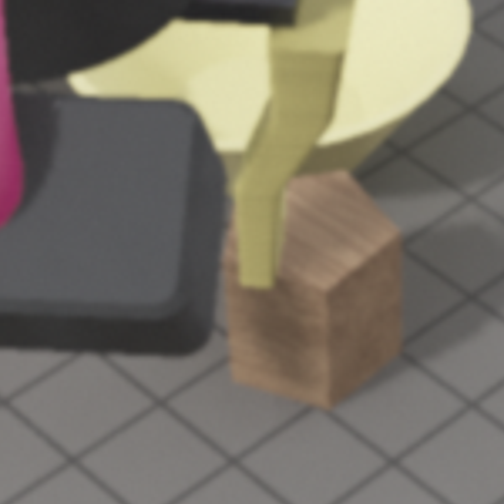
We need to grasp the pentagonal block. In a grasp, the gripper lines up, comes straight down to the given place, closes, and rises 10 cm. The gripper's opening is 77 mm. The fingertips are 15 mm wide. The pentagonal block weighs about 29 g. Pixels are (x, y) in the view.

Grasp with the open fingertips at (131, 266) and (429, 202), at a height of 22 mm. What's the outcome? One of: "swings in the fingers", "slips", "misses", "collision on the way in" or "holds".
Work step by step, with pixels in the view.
Way in: clear.
The fingers overlap it by 19 mm from their tips.
Width at the pads: 29 mm
Once gripped, the pads press on it about 20° from head-on.
Weight: about 29 g
Center of mass: (309, 288), 17 mm horizontally from the middle of where it's gripped
The pads can hold that.
Answer: holds
